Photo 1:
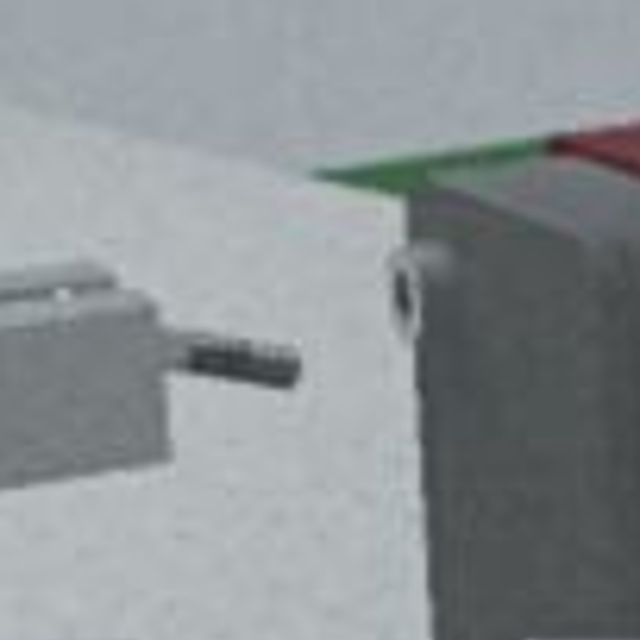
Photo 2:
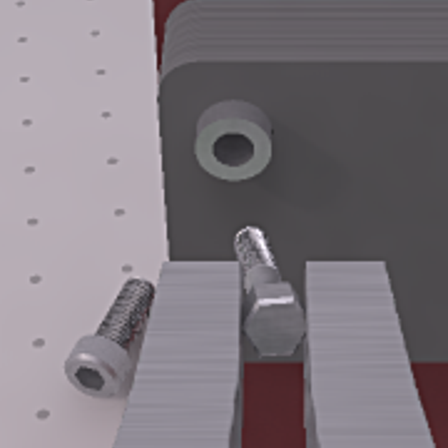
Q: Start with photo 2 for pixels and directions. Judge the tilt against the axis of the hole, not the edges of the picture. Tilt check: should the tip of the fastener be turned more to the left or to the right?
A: right
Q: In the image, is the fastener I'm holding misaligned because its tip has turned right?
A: No
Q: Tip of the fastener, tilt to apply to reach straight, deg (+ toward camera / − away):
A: 19°
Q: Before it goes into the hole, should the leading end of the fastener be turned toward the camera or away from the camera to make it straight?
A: toward
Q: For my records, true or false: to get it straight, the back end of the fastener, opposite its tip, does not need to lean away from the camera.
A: False
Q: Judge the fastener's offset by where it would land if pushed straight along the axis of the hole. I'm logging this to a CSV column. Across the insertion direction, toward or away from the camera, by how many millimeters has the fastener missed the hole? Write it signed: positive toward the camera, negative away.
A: -6
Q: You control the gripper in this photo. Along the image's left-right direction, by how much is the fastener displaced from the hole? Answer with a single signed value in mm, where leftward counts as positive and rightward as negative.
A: -3 mm
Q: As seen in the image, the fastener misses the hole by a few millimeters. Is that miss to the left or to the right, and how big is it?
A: To the right, 3 mm
